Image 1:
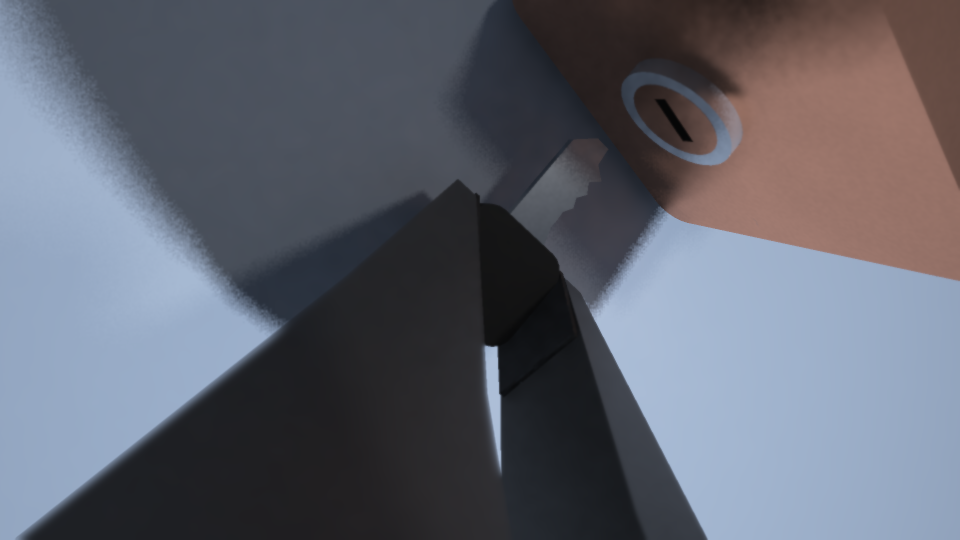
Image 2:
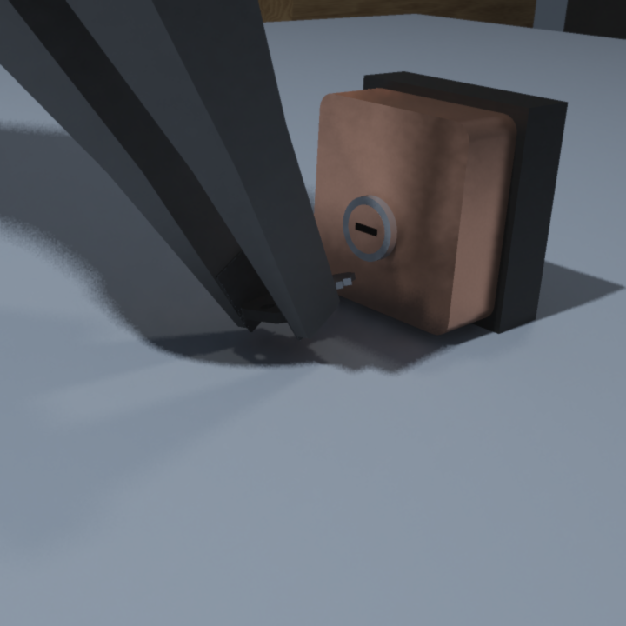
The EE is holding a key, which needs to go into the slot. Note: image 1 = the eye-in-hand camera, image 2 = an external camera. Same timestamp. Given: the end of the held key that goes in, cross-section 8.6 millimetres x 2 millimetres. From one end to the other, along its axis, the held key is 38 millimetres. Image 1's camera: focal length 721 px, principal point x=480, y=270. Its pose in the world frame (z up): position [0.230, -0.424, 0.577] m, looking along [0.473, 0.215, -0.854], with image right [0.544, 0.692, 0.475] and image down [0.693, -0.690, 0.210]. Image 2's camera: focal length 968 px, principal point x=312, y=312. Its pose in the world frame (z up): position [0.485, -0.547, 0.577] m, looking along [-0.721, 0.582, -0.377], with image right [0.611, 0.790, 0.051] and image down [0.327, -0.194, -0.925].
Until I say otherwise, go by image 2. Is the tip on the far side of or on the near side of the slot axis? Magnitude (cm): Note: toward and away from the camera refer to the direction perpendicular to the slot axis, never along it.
0.5 cm to the far side
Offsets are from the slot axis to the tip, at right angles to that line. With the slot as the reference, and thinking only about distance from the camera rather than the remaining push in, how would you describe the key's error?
Further from the camera than the target
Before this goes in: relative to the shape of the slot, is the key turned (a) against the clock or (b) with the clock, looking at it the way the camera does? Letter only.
a
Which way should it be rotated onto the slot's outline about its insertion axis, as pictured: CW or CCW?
CW
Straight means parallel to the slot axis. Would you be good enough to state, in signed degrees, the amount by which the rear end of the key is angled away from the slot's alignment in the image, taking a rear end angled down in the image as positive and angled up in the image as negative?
+5°
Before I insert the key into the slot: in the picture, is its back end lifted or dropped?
Dropped
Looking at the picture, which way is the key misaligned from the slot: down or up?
Down
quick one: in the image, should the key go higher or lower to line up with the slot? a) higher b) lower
a
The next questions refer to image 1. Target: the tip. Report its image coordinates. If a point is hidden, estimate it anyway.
x=600, y=143
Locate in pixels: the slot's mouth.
x=674, y=120
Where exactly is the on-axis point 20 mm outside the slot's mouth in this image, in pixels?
x=593, y=220
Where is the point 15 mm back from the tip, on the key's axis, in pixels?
x=542, y=212
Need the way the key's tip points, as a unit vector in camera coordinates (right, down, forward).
[0.64, -0.76, 0.07]
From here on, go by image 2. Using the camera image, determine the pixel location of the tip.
x=351, y=275
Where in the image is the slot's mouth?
x=366, y=229
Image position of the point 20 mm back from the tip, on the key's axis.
x=304, y=296
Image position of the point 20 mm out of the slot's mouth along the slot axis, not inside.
x=317, y=241
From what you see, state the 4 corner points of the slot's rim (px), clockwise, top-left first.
x=355, y=221, x=377, y=229, x=377, y=237, x=355, y=229
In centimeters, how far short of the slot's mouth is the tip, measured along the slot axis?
0.5 cm
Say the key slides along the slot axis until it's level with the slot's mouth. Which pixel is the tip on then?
x=364, y=272
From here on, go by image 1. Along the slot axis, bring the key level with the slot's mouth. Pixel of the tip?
x=619, y=120
